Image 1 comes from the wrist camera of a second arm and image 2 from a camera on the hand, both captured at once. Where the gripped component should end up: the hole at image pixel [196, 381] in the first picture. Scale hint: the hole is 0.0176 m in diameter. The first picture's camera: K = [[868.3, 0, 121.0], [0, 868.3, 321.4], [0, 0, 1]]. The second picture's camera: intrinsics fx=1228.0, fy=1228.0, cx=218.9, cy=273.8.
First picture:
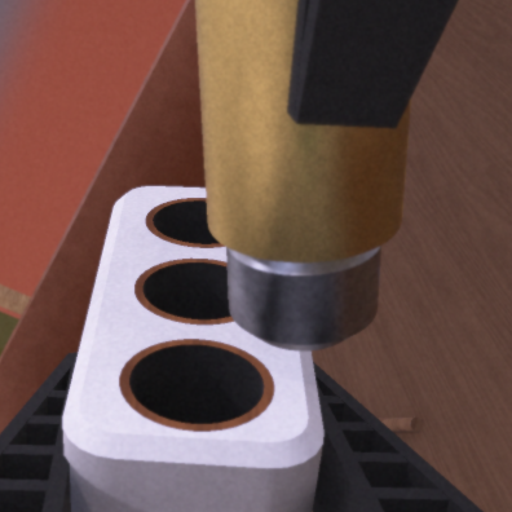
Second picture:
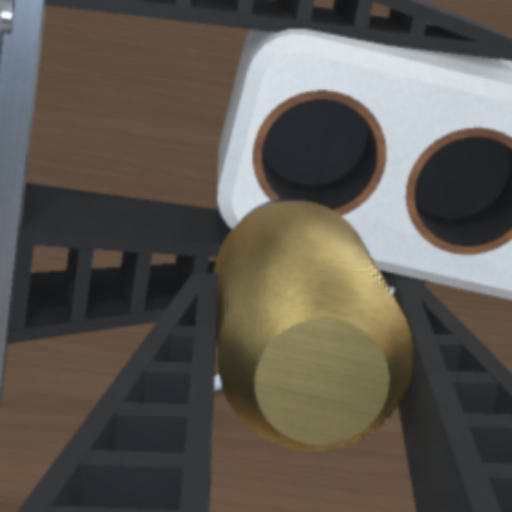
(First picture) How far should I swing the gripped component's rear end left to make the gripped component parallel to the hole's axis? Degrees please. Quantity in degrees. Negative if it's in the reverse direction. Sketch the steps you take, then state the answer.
Leading end at (301, 322)
20 mm back along its center line: (303, 166)
If it were straight, that would be at (322, 165)
The difference has a component of 19.3 px left
At about 9.47 px/mm, that's 19.3 / 9.47 = 2.0 mm
Its rear end leans asin(2.0 / 20) = 6° that way, so its leading end points right
Answer: -6
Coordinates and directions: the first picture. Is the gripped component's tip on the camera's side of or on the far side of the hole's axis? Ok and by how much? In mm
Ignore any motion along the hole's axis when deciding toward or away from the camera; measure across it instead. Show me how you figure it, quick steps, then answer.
The first picture: leading end at (301, 322), hole at (196, 381)
The second picture: leading end at (285, 252), hole at (319, 156)
Let g be the gap along the axis, d the offset away from the first picture's camera, and s the offset to the right in the first picture
s ≈ 12.3 mm
In the first picture it looks 7.9 mm out along the axis: 0.81 g + 0.59 d - 0.04 s = 7.9
In the second picture it looks -8.4 mm across the axis (right is positive): 0.82 d - 0.57 s = -8.4
Solving: g = 11.6 mm, d = -1.7 mm
Answer: 1.7 mm to the camera's side
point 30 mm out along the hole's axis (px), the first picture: (208, 166)
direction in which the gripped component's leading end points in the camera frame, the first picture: [0.10, 0.84, 0.53]
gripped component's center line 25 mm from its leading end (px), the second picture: (299, 301)
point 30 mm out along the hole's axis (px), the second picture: (336, 219)
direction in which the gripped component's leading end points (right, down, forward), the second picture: [-0.02, -0.26, 0.97]
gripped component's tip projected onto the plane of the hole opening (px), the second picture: (282, 226)
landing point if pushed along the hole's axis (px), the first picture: (291, 399)
